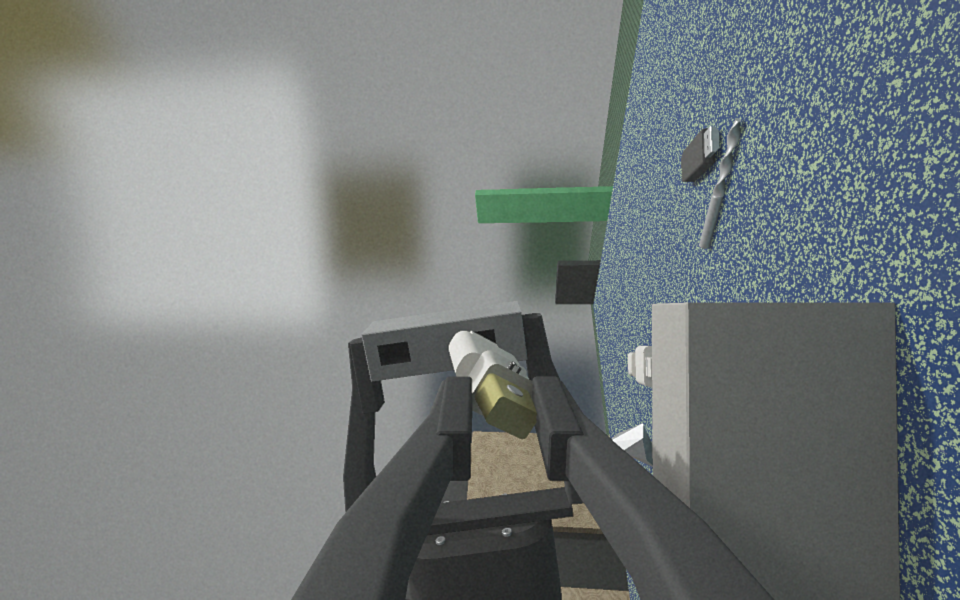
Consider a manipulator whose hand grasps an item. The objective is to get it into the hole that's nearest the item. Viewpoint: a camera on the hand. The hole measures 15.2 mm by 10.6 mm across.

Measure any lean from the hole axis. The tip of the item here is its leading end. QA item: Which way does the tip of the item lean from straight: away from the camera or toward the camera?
The tip leans 3° toward the camera.
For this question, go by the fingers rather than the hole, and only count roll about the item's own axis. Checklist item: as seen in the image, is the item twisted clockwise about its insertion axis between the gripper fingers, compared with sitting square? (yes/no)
Yes
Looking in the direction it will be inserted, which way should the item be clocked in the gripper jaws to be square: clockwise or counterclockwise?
Counterclockwise
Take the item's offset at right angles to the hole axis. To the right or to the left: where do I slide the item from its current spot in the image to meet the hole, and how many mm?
To the right, 0.7 mm
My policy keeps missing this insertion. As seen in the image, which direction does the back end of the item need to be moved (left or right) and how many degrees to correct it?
Left, 10 degrees
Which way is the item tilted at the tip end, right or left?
Left
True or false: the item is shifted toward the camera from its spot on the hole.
True
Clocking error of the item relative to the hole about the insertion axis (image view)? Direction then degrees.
CW 39 deg
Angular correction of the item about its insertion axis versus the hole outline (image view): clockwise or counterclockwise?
counterclockwise
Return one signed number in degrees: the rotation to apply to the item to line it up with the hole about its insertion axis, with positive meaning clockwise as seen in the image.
-39
